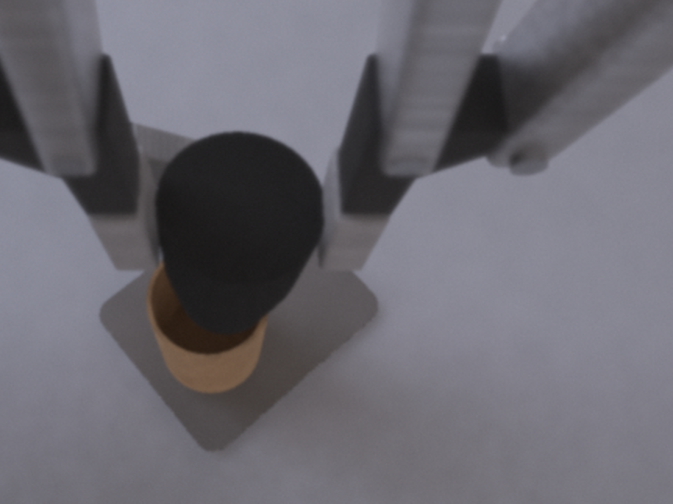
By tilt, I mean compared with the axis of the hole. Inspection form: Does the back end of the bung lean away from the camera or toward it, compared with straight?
The back end leans 2° away from the camera.
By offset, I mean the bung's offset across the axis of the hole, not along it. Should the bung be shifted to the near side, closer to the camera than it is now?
No
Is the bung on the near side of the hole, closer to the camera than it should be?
Yes
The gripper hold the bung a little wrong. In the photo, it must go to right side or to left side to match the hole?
Left side
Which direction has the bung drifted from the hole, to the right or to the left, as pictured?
It has drifted to the right.
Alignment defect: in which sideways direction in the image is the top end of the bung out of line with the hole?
Right
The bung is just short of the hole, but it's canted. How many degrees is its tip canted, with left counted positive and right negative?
+4°
